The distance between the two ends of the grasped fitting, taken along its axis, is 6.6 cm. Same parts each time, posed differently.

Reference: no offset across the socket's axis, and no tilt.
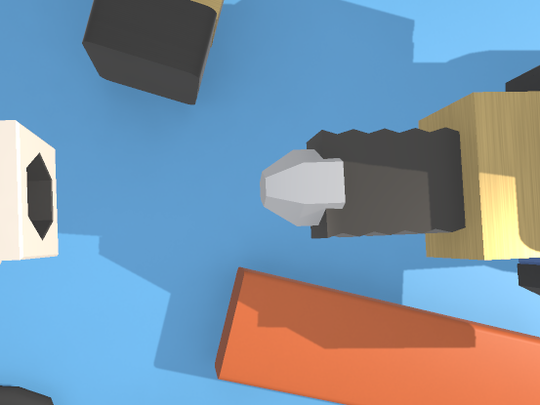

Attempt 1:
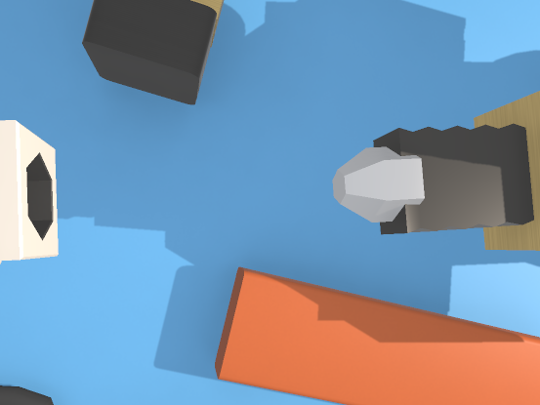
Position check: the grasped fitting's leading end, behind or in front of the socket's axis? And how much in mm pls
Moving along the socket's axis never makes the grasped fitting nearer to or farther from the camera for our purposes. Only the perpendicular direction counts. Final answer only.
0.0 mm
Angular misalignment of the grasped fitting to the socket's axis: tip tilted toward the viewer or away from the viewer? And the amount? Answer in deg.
2.4 deg toward
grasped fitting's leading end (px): (338, 186)
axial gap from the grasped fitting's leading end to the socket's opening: 53.1 mm

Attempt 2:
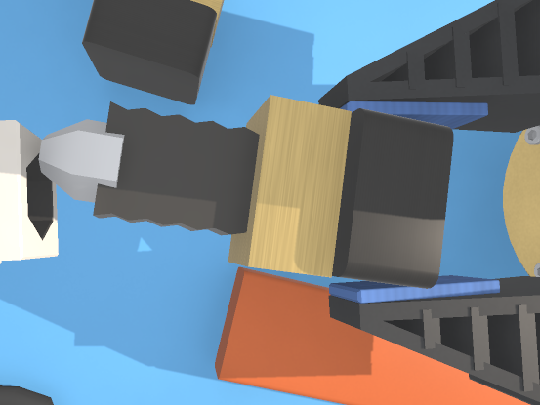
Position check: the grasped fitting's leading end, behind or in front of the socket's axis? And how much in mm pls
0.6 mm in front
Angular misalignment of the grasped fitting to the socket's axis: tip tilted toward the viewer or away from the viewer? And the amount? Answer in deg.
3.2 deg toward
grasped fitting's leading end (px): (44, 153)
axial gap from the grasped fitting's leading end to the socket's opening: 1.3 mm

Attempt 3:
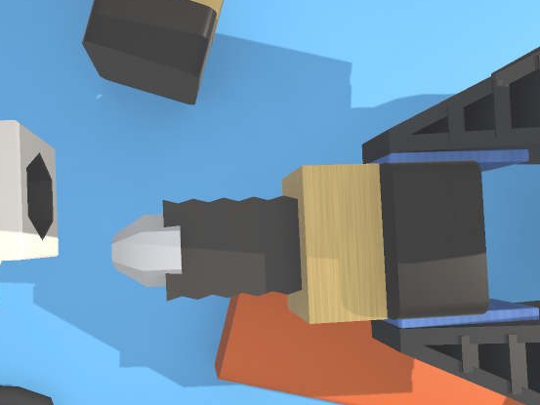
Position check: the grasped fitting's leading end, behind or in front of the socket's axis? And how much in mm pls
8.3 mm behind
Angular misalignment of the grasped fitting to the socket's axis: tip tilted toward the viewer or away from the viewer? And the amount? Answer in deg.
1.0 deg away
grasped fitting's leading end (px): (114, 252)
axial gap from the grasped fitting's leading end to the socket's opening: 10.7 mm

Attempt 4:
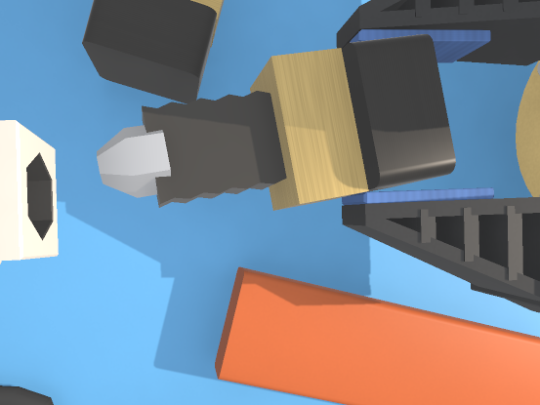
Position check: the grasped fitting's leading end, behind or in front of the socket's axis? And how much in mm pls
9.6 mm behind
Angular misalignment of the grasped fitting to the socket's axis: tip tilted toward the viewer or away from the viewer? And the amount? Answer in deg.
5.9 deg toward
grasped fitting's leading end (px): (99, 167)
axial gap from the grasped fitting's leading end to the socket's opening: 8.5 mm

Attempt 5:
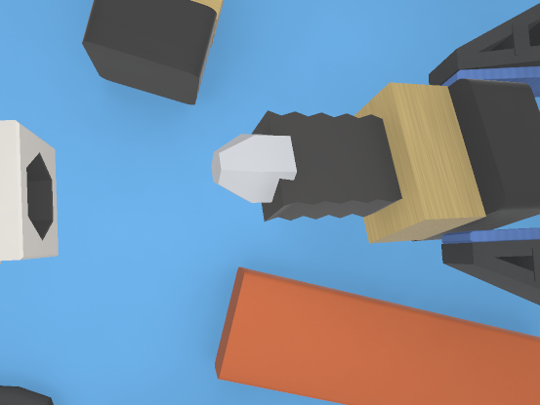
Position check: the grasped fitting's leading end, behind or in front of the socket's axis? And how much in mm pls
2.5 mm behind
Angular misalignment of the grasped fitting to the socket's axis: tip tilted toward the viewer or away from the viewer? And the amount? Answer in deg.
12.0 deg toward
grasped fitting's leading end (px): (216, 167)
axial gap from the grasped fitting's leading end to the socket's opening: 30.6 mm

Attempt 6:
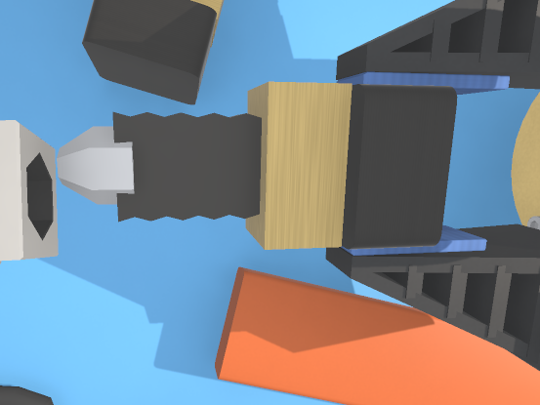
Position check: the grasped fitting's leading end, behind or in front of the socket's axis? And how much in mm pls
3.2 mm behind
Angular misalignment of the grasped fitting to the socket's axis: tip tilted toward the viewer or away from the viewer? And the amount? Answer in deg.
2.6 deg toward
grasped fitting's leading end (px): (60, 166)
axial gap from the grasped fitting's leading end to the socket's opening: 2.8 mm
